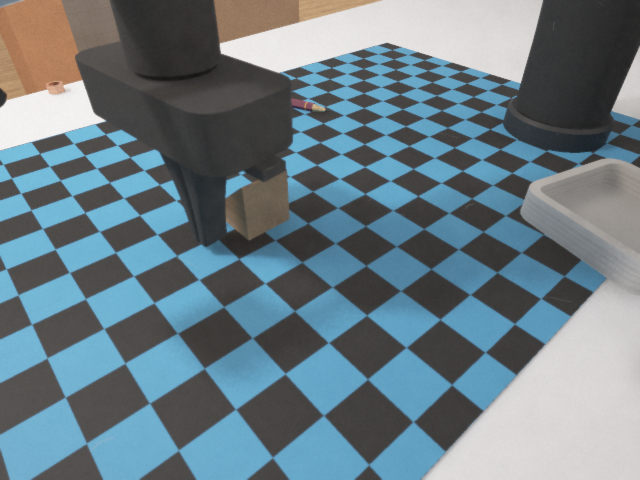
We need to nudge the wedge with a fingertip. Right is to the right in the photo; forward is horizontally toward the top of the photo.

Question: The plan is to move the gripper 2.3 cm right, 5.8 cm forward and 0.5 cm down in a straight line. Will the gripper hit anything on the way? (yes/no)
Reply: yes
